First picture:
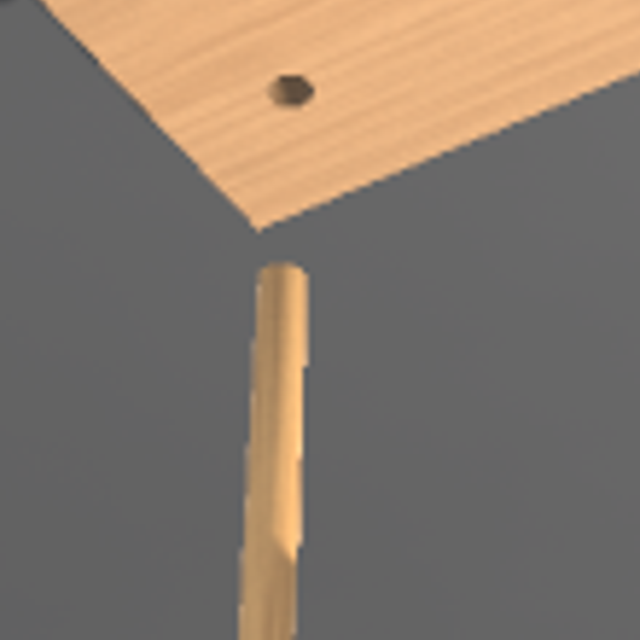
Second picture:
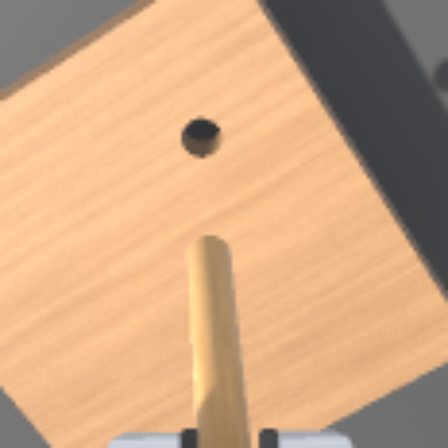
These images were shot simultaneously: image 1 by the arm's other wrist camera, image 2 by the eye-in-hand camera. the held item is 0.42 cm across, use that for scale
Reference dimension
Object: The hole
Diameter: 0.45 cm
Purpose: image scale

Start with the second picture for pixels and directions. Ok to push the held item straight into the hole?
Not yet. Tilt the held item's tail end 2 deg to the left, pivoting on its leading end. Move the held item 0.0010 m to the left and 0.0021 m nearer to the camera. Then guide it straight in.
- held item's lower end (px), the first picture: [282, 279]
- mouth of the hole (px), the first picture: [289, 91]
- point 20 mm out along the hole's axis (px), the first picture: [291, 251]
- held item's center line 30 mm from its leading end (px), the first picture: [268, 583]
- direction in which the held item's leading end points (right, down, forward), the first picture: [0.04, -0.72, 0.70]
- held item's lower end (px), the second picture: [209, 255]
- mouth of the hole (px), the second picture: [201, 138]
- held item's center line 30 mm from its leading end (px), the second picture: [222, 420]
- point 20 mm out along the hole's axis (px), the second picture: [199, 213]
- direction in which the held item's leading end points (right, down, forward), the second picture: [-0.05, -0.54, 0.84]
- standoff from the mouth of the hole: 0.0250 m
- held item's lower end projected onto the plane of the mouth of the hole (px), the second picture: [210, 156]
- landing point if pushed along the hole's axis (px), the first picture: [280, 75]
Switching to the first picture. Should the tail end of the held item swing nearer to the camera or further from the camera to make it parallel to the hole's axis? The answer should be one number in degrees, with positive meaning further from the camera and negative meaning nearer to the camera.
+1
